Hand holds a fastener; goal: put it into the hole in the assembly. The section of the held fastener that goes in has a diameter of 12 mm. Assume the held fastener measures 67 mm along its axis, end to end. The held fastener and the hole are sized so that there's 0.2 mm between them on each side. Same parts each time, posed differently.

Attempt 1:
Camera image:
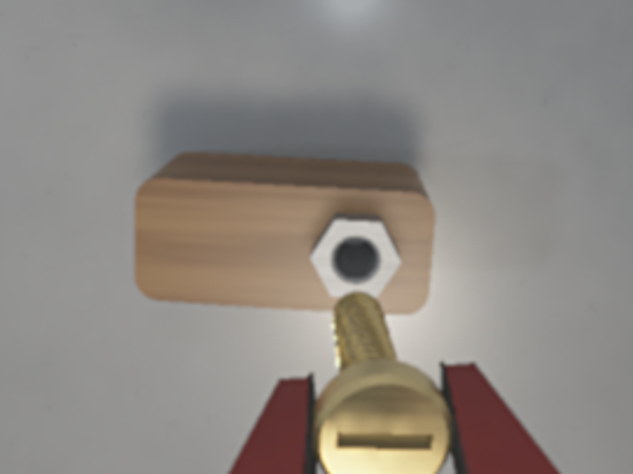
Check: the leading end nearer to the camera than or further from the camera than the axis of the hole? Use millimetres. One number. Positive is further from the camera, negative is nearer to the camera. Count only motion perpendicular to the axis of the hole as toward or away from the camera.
-1.5

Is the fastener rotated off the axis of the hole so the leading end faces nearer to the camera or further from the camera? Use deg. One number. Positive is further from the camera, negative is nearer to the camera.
+1.3

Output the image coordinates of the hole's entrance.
[355, 260]

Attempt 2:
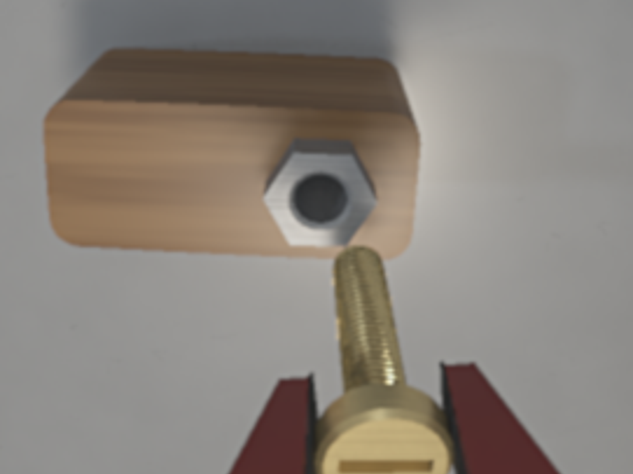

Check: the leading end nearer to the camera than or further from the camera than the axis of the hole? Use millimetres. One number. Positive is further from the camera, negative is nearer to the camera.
+13.6

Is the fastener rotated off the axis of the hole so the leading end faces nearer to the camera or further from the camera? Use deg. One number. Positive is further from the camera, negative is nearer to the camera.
-2.0

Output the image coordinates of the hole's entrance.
[320, 201]

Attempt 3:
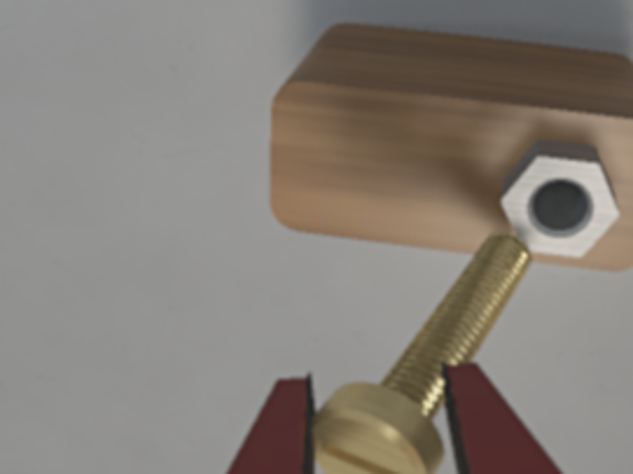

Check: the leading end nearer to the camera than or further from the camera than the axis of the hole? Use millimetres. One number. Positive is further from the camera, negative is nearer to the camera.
+9.4

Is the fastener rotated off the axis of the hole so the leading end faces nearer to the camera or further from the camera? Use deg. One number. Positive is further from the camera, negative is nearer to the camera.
-4.8

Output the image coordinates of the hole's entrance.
[560, 208]
